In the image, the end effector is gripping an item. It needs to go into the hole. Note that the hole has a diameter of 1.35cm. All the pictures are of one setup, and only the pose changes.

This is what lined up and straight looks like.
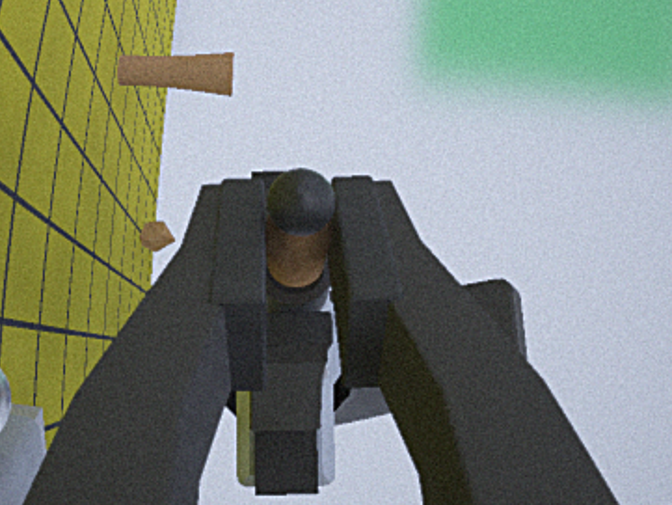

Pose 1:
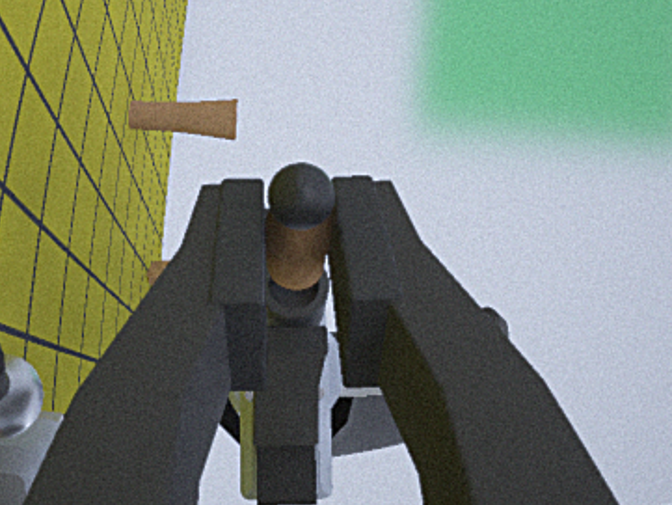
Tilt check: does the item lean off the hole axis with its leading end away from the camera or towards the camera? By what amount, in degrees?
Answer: Away, 1.7°

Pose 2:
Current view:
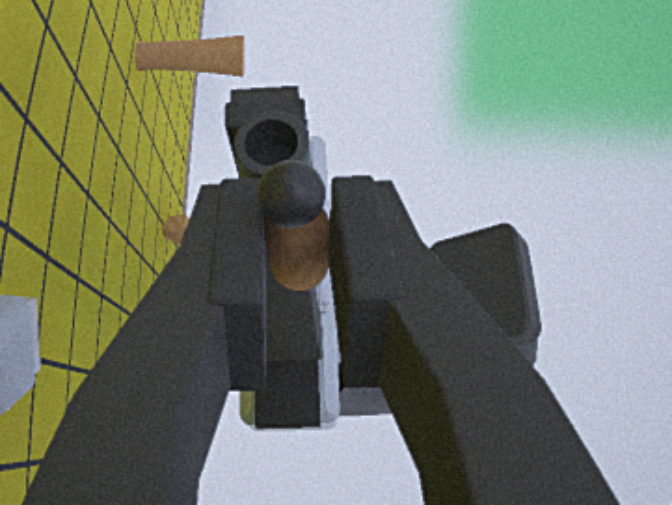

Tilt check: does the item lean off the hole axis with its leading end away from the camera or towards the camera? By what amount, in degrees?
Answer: Away, 1.3°

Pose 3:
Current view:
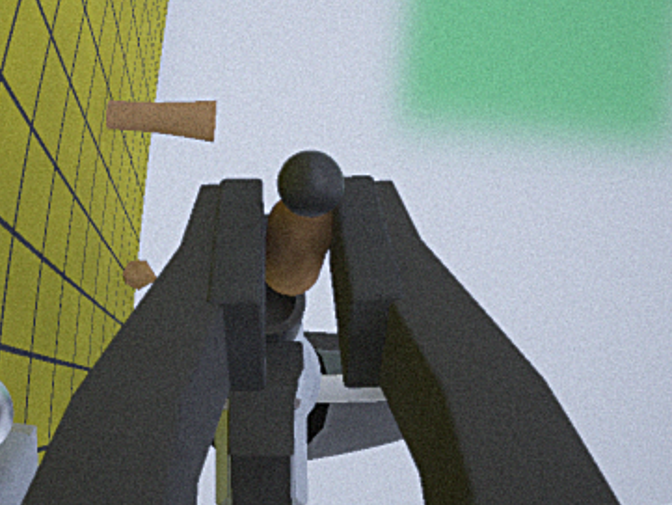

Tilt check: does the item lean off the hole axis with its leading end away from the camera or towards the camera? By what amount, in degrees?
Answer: Towards, 5.2°

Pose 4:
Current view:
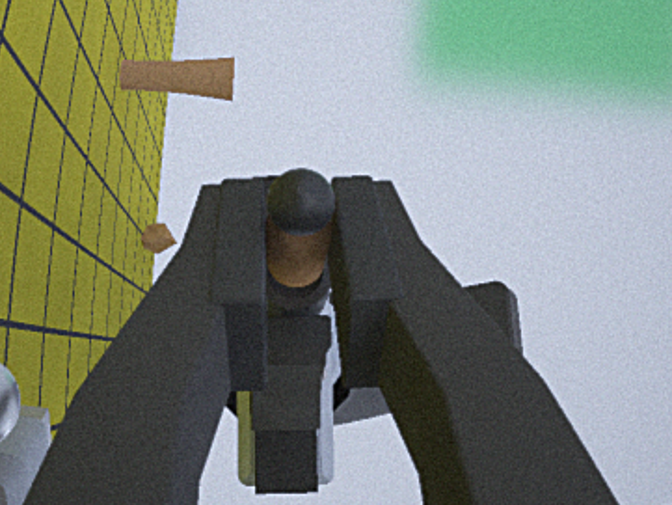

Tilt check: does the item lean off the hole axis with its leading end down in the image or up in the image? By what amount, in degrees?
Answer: 0.0°

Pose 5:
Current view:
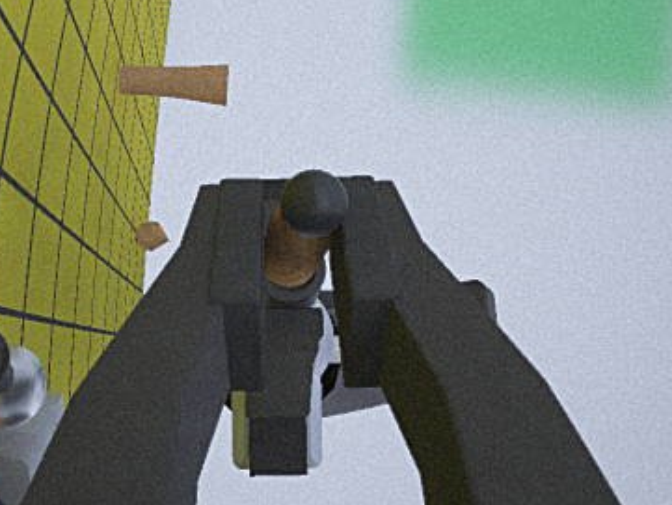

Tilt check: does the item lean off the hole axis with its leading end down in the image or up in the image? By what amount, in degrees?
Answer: Up, 0.4°

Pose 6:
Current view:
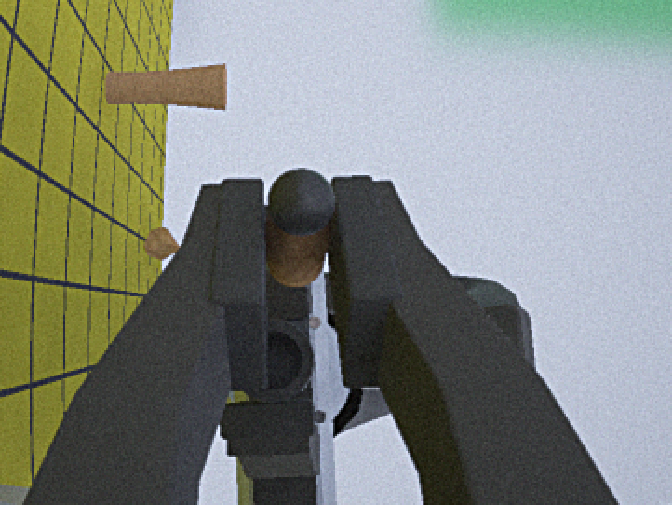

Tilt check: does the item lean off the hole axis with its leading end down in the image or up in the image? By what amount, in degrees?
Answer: Down, 4.0°

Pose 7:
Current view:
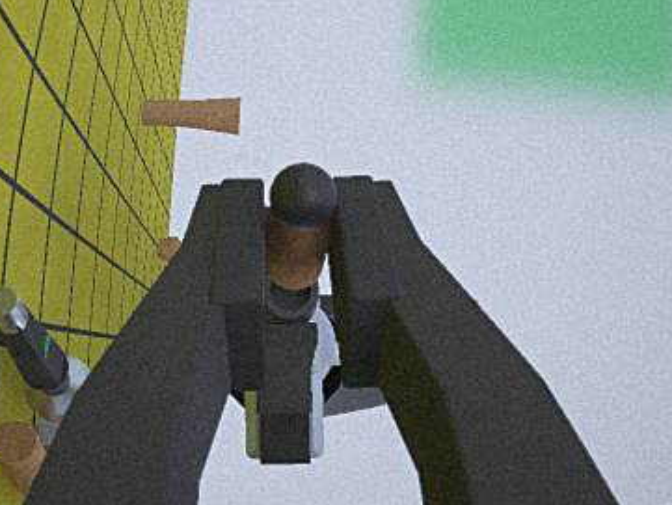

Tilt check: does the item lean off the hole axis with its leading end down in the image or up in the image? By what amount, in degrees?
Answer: Down, 2.7°
